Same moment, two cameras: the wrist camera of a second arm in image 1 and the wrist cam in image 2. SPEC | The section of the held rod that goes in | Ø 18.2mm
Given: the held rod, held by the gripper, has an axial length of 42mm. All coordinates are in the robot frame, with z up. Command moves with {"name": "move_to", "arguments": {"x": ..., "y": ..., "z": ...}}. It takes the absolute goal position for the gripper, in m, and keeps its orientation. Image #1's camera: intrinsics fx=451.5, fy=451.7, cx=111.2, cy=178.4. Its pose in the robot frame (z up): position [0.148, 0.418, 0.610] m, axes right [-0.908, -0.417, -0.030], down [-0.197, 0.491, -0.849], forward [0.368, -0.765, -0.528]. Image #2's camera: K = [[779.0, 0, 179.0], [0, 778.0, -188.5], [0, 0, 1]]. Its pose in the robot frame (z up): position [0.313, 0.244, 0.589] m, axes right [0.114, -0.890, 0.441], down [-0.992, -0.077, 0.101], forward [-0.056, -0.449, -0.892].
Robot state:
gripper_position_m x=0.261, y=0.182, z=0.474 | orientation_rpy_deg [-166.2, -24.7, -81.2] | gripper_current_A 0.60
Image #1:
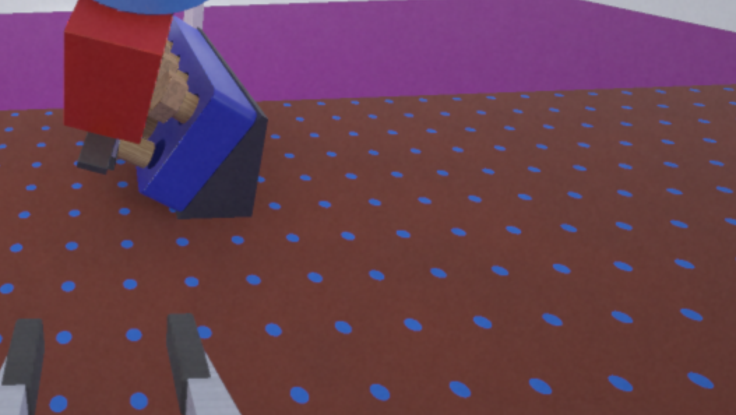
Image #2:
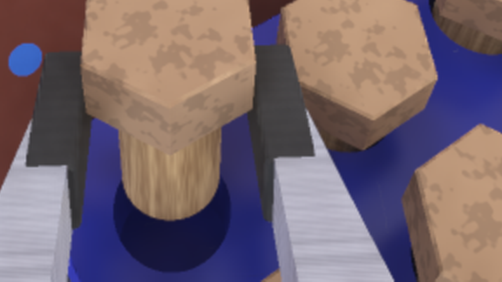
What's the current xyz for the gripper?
x=0.261, y=0.182, z=0.474

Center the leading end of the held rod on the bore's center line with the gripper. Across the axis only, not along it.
{"name": "move_to", "arguments": {"x": 0.258, "y": 0.183, "z": 0.478}}
